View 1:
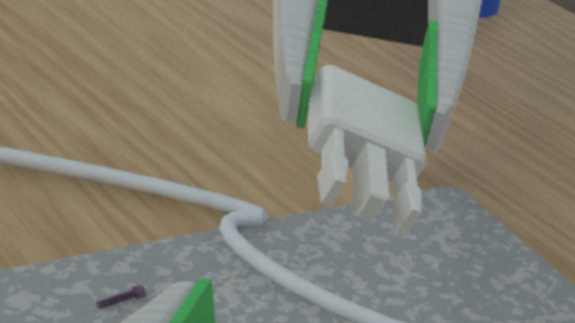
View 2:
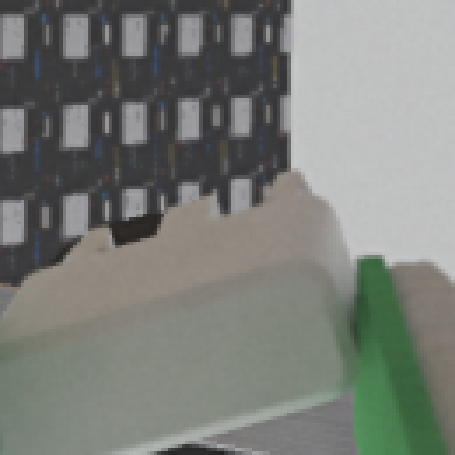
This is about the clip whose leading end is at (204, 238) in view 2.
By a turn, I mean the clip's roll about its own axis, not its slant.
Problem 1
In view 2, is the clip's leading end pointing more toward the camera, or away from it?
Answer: Away
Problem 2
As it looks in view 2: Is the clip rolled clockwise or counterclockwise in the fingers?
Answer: Counterclockwise
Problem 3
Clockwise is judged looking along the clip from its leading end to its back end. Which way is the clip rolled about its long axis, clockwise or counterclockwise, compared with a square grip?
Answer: Clockwise
